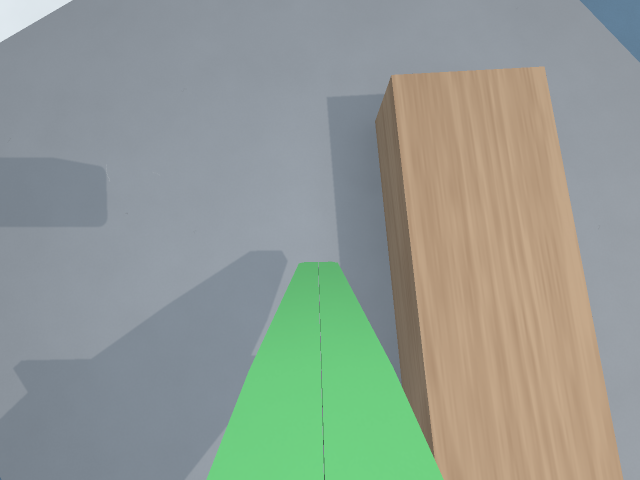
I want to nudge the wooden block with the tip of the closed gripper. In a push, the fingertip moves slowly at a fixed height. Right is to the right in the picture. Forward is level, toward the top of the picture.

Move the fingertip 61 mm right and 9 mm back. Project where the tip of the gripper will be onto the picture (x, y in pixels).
(475, 289)

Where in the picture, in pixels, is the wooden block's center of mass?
(473, 265)

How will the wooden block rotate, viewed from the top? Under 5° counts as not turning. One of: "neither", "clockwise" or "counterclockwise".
counterclockwise

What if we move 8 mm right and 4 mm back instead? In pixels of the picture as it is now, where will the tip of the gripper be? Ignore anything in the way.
(338, 276)

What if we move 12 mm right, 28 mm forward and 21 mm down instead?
(344, 209)
